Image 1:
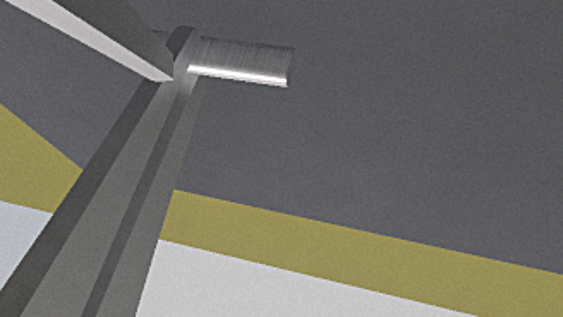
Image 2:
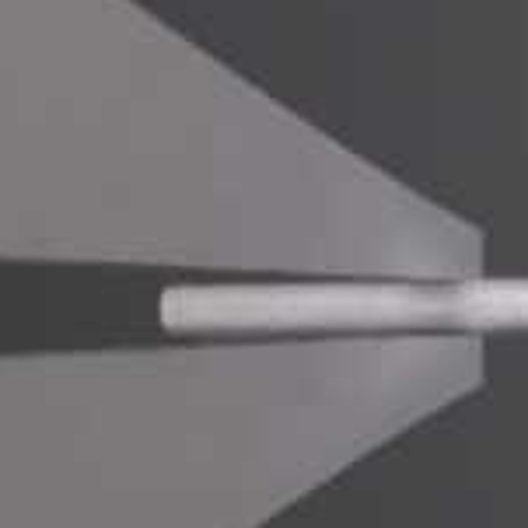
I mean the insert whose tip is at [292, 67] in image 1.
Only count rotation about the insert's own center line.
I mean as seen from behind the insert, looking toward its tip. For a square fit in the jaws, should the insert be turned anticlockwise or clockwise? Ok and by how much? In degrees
6° anticlockwise
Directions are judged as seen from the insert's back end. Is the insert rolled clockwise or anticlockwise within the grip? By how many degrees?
6° clockwise
